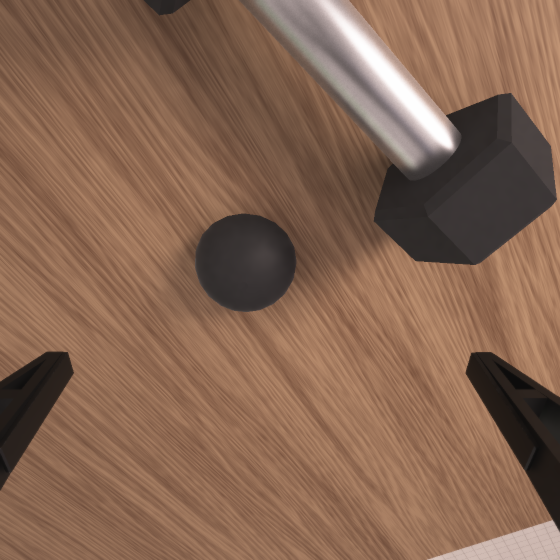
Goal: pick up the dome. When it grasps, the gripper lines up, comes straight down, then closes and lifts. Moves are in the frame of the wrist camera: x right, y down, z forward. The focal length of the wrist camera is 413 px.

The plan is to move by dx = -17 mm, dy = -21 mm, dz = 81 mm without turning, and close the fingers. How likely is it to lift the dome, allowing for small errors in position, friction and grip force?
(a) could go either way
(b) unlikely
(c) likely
b
